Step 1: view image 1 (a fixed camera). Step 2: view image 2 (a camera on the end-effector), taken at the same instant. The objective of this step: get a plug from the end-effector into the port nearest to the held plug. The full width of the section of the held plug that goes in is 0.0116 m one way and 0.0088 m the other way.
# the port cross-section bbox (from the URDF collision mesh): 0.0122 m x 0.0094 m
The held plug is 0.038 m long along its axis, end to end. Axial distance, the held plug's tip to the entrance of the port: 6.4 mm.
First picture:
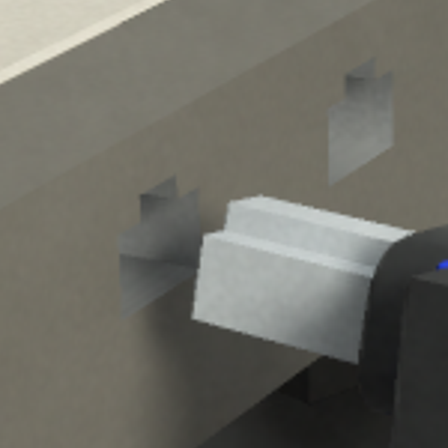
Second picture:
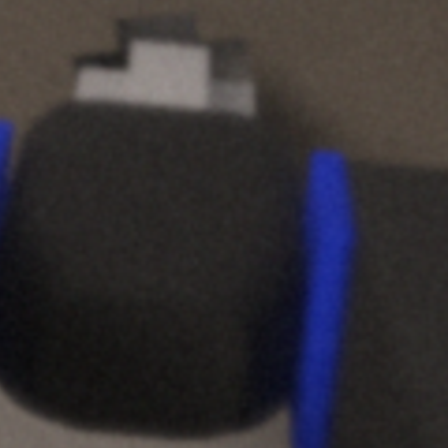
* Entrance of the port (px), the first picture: (160, 253)
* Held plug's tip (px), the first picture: (232, 266)
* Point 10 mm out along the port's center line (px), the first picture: (274, 275)
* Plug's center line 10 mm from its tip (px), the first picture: (350, 297)
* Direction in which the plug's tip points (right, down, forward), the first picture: [-0.74, -0.19, 0.64]
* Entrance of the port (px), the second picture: (165, 95)
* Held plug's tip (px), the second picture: (163, 121)
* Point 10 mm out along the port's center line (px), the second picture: (162, 136)
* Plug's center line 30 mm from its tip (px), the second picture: (148, 303)
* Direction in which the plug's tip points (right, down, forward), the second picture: [0.00, -0.40, 0.92]
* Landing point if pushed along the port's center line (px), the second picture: (165, 95)
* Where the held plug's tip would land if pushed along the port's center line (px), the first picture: (160, 252)
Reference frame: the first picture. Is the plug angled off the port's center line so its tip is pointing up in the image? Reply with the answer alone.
Yes
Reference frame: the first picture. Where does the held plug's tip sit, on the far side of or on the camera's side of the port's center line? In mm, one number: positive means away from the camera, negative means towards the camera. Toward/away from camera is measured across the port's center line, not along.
0.0
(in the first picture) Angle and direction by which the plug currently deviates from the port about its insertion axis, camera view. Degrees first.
12° clockwise
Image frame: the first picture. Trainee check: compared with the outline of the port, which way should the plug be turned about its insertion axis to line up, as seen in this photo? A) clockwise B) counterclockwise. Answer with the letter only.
B
